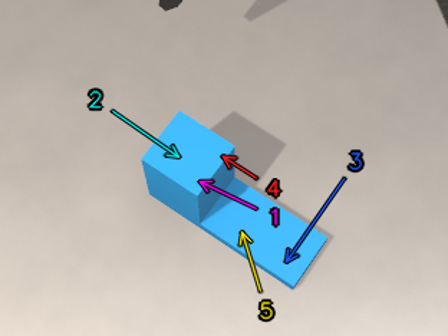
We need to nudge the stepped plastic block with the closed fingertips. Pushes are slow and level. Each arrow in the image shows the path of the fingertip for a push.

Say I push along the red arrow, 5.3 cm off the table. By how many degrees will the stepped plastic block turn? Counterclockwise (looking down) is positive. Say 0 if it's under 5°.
13
